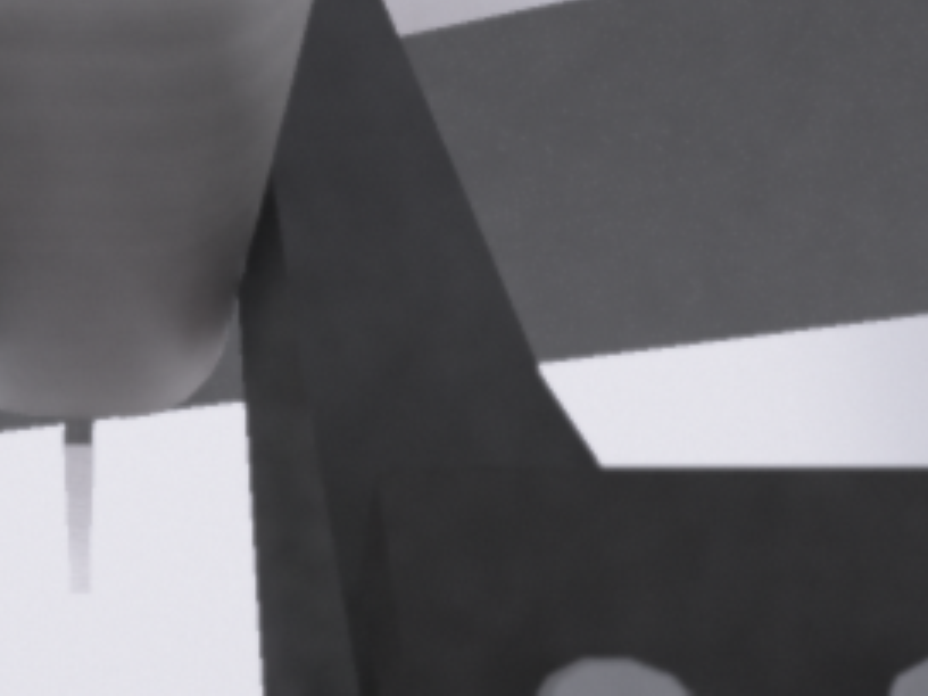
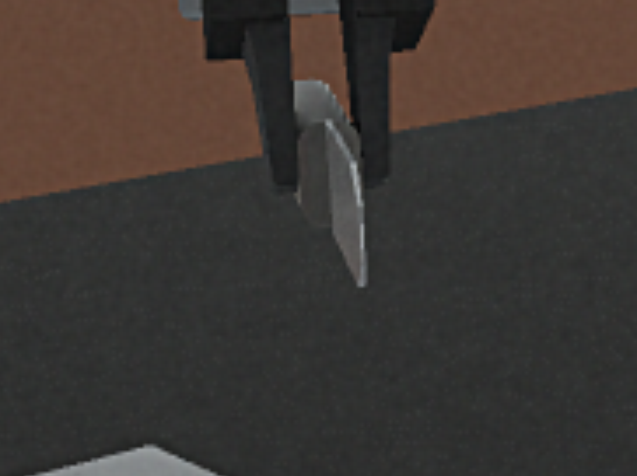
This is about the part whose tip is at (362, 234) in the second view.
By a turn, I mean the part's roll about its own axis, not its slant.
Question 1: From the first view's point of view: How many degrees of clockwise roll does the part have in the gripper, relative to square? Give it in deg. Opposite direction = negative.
+2

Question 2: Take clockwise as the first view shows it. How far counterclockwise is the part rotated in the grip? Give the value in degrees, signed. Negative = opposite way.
-2

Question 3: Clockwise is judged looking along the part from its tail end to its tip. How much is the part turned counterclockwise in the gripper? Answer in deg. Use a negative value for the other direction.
-2
